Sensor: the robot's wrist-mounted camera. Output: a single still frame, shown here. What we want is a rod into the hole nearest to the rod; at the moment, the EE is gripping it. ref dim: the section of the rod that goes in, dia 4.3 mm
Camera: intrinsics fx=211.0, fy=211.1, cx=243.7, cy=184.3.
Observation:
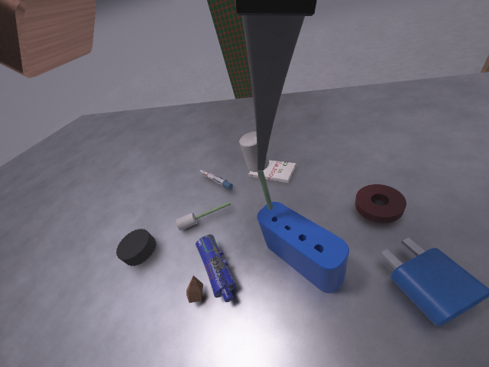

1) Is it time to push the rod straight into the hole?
Not yet. Move the rod 0.8 mm right and 2.2 mm to the near side. Then push it straight in.
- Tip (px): [270, 207]
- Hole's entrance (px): [274, 219]
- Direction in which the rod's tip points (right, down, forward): [0.26, 0.68, 0.69]
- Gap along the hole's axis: 13.5 mm
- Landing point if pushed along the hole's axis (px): [273, 217]
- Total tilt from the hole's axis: 1°
